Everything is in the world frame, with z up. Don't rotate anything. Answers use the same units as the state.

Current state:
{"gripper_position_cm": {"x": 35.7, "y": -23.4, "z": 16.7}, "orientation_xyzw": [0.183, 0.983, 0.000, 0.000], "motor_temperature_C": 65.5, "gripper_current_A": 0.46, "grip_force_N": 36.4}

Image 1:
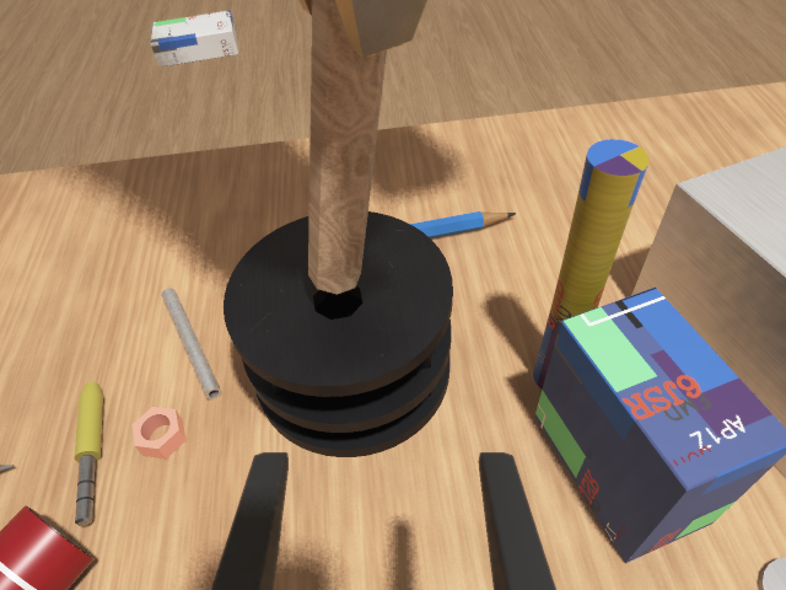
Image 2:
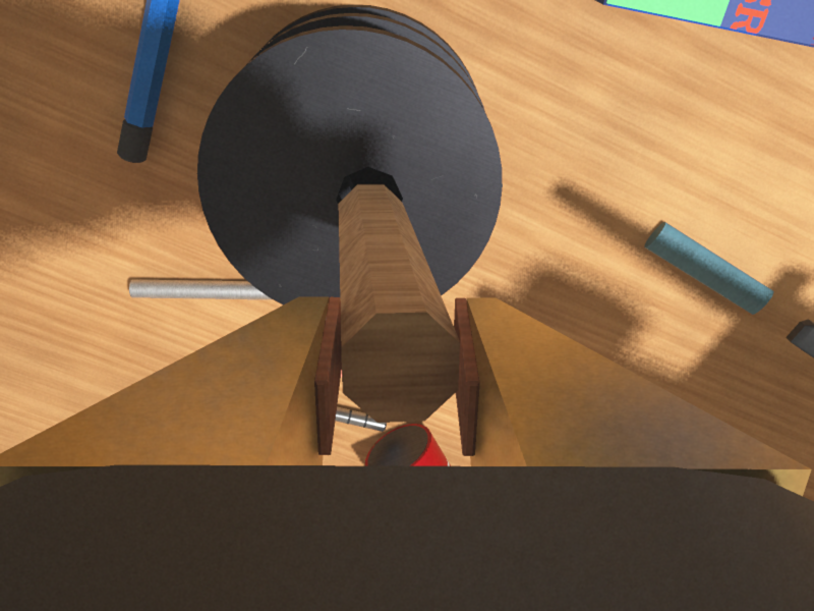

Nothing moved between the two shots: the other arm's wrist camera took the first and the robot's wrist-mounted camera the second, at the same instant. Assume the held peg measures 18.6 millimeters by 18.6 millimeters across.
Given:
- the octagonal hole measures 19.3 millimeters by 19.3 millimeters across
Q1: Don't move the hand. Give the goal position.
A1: {"x": 35.7, "y": -23.4, "z": 16.7}
